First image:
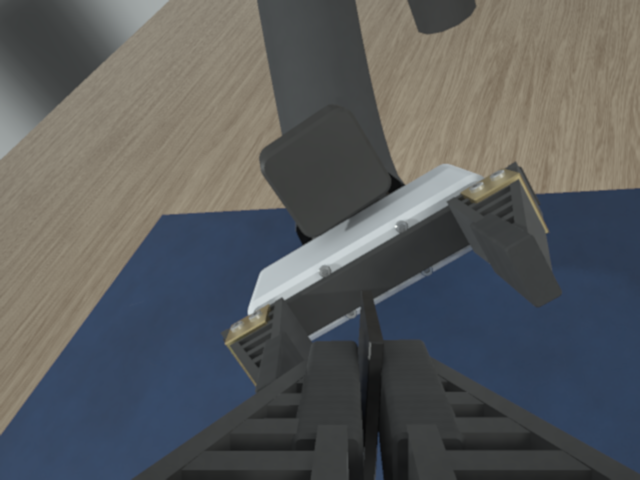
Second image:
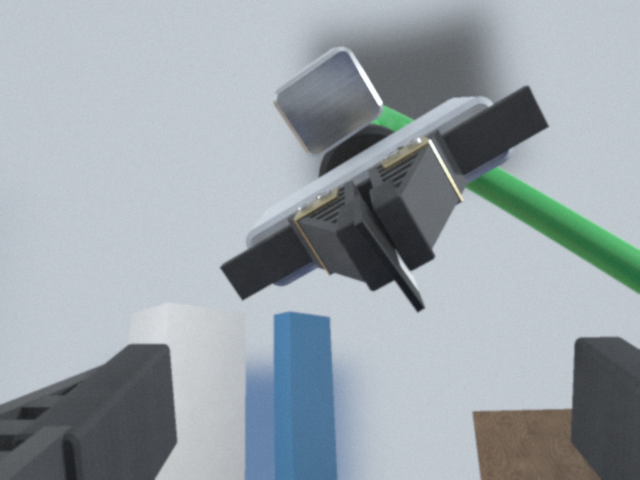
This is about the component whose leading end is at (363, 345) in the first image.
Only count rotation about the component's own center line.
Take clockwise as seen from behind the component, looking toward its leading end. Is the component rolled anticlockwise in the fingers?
No
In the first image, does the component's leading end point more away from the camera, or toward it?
Away
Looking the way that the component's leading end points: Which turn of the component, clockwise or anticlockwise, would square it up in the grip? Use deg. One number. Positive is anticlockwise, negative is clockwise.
4
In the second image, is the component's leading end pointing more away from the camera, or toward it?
Toward
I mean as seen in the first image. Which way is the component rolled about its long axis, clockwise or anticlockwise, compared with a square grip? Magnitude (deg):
4° clockwise
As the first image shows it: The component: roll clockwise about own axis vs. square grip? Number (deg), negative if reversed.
4
